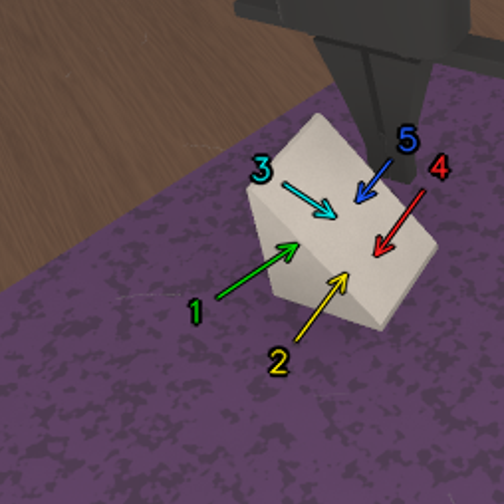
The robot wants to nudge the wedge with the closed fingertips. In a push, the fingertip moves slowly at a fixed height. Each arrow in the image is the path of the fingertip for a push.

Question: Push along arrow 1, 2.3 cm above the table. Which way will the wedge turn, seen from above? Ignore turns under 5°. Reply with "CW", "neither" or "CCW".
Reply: neither
